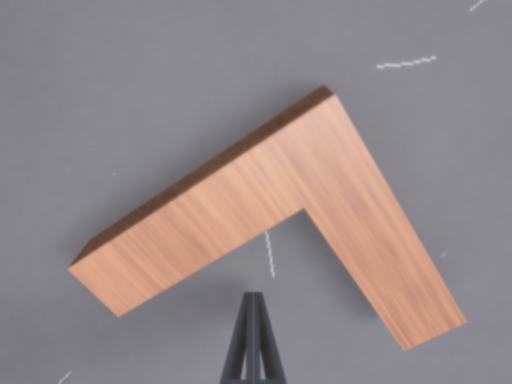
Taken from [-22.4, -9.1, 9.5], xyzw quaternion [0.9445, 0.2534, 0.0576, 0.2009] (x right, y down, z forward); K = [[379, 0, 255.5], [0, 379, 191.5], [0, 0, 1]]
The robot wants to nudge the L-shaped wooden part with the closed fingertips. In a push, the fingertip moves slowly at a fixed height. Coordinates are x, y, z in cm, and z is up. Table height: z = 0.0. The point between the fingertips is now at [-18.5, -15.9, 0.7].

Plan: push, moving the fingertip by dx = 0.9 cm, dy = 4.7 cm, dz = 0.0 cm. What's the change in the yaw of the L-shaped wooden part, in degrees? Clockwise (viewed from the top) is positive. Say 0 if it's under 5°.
-17
